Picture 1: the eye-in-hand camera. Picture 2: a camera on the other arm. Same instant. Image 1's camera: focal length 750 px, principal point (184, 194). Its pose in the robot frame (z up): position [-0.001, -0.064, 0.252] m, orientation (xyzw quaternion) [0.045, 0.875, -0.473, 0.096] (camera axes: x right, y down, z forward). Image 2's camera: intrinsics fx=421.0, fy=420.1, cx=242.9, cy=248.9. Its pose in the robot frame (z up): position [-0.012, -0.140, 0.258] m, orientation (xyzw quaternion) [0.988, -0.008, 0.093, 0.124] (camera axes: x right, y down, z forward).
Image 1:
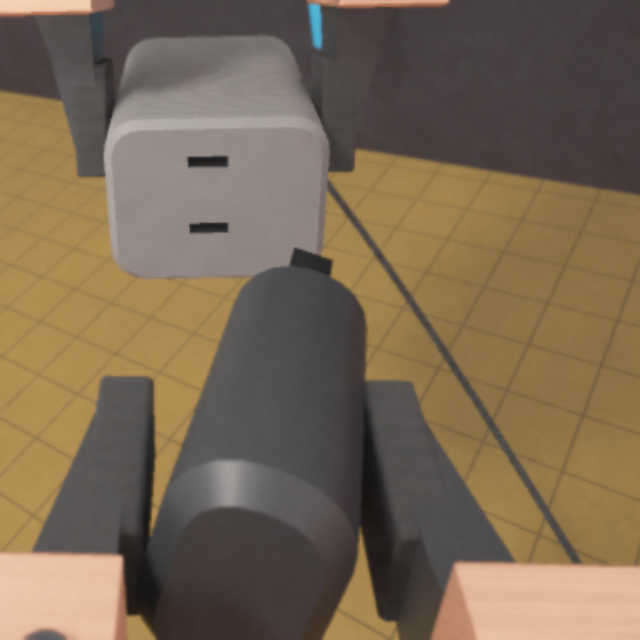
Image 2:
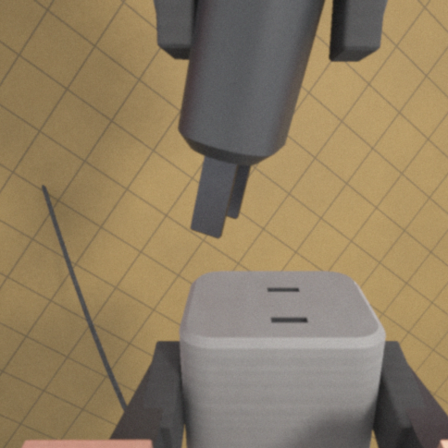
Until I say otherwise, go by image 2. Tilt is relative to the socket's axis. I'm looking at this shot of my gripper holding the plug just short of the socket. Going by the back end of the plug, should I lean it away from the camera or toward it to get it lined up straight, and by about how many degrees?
Away from the camera, 5°

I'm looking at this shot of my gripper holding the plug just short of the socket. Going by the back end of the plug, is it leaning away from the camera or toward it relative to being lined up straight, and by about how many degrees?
Toward the camera, 5°

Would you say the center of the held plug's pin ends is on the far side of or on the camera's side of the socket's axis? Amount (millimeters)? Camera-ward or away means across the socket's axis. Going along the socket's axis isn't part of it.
Far side, 10.2 mm

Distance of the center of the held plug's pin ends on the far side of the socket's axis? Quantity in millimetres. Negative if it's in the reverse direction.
10.2

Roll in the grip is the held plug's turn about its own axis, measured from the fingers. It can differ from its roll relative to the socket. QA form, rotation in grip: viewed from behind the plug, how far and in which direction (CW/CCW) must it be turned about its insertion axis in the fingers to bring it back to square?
13° CCW

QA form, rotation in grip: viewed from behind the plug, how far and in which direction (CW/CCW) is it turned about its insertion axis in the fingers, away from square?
13° CW

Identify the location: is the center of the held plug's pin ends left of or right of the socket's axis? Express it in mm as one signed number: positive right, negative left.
-14.6

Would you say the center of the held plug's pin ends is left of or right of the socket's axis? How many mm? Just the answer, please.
Left, 14.6 mm

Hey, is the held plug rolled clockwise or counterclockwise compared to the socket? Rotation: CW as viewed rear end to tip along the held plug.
Clockwise
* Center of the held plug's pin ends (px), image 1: (300, 289)
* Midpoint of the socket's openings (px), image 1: (208, 195)
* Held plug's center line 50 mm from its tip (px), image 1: (250, 525)
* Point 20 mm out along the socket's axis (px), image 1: (211, 257)
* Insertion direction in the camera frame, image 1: [0.01, -0.45, 0.89]
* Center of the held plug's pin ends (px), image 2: (215, 223)
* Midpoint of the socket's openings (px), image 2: (286, 303)
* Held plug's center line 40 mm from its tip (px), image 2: (262, 14)
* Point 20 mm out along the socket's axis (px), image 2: (289, 207)
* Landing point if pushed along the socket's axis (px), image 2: (217, 281)
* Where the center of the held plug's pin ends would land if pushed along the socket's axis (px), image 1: (290, 246)

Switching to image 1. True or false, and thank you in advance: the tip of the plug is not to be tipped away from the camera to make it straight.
True

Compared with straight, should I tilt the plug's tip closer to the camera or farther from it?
Closer to the camera.

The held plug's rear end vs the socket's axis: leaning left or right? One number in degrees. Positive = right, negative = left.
-12

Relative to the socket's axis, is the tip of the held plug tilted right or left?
Right
